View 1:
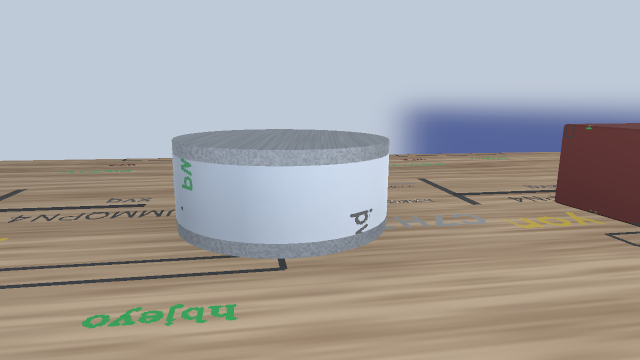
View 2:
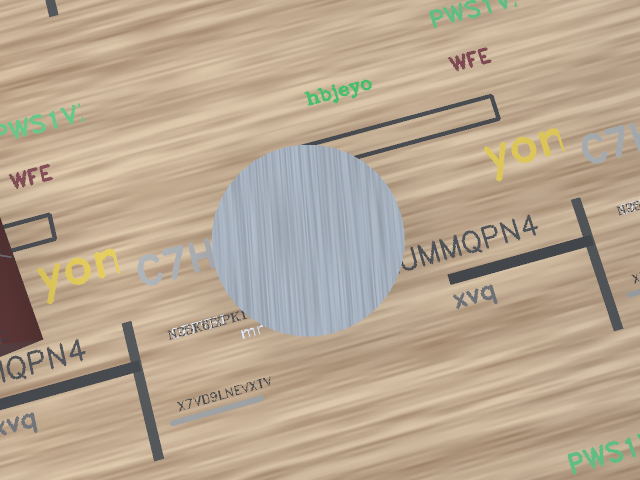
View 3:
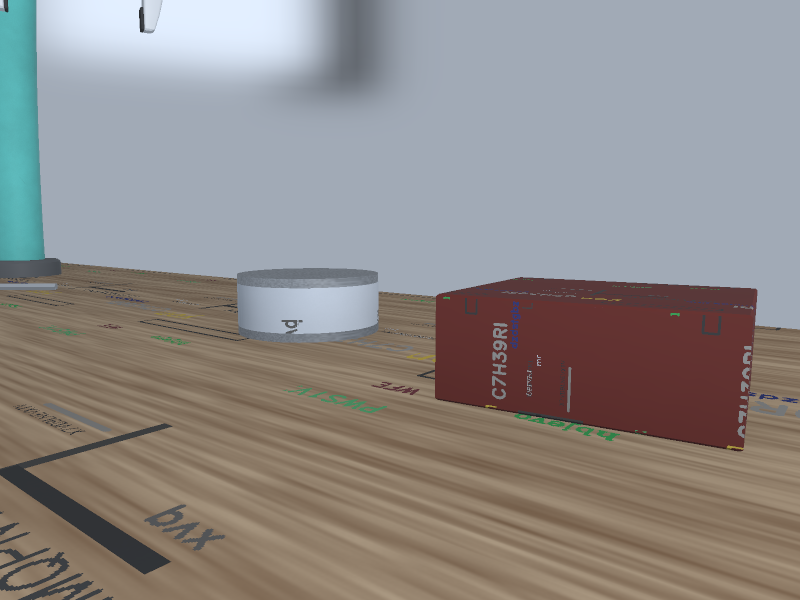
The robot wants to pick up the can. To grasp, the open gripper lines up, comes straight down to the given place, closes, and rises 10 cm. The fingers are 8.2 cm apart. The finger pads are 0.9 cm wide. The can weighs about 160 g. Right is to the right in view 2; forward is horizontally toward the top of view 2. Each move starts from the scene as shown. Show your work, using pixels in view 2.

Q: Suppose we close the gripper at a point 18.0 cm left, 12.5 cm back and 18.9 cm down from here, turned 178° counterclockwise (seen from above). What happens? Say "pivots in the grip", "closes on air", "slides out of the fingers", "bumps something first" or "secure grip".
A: Open fingertips: [259, 402] and [285, 225]
Their height above the table: 1.8 cm
Way in: a finger hits the can at [292, 217].
Answer: bumps something first

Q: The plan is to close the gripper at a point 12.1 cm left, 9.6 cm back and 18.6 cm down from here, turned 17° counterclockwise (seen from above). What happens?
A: Open fingertips: [383, 165] and [418, 338]
Their height above the table: 2.0 cm
Way in: clear.
The fingers overlap it by 1.5 cm from their tips.
They only catch its edge, so the first finger pushes it aside.
Answer: A finger catches its edge, and pushes it aside.
